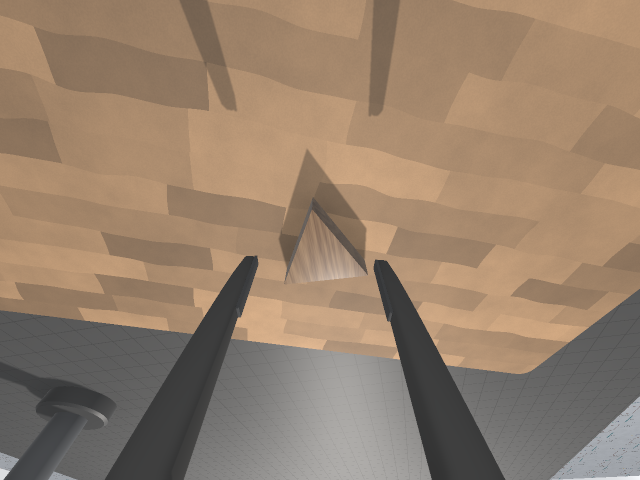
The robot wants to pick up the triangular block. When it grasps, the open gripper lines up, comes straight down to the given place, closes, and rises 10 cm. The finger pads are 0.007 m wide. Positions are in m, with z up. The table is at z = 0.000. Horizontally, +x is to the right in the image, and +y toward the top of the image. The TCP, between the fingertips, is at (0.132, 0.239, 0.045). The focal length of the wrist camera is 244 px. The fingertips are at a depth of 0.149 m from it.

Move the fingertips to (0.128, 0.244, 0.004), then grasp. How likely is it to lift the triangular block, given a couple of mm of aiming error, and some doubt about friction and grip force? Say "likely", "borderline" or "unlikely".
borderline
